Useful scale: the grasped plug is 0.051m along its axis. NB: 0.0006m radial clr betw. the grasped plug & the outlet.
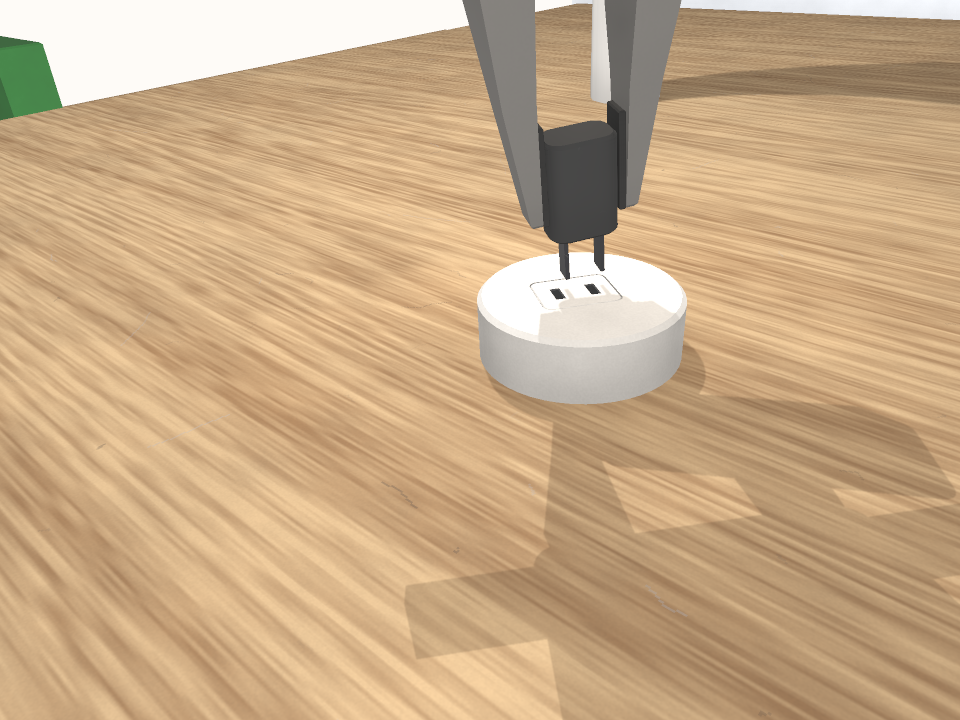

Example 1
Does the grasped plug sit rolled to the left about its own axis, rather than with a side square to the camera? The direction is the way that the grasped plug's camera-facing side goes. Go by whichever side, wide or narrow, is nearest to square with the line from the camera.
no

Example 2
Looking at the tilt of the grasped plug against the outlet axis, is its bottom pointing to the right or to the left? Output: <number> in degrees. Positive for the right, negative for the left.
3

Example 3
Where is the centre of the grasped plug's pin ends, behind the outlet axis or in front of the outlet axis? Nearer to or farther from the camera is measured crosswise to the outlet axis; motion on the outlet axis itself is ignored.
behind

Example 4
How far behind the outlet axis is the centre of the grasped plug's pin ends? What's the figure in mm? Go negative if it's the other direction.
4.3

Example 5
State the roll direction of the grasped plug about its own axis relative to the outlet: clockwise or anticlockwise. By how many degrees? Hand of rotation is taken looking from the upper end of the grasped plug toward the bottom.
anticlockwise, 1°

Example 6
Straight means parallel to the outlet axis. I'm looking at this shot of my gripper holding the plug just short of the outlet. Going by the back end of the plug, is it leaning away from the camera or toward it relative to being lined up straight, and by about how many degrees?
Toward the camera, 8°

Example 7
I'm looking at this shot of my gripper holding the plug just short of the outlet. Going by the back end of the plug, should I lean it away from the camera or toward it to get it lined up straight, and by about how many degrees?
Away from the camera, 8°
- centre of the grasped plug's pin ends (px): [582, 271]
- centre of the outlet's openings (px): [575, 291]
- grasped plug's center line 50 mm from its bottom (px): [576, 134]
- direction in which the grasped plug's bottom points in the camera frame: [0.12, 0.77, 0.62]
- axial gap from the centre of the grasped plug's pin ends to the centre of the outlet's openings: 5.6 mm
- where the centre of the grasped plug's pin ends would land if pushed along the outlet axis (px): [582, 286]
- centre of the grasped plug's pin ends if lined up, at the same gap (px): [575, 276]
